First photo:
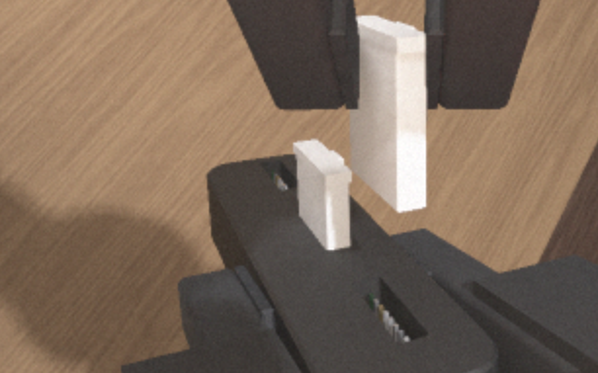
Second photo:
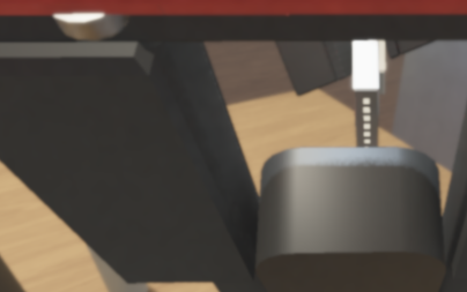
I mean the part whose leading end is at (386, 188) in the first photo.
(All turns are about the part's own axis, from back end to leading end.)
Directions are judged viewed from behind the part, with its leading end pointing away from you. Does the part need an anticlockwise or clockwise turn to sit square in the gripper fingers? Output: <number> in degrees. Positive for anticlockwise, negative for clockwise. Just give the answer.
-25
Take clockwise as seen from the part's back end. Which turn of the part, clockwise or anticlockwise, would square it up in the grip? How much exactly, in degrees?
Clockwise, 25°
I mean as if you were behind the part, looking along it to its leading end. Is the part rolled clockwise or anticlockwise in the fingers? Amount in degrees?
Anticlockwise, 25°
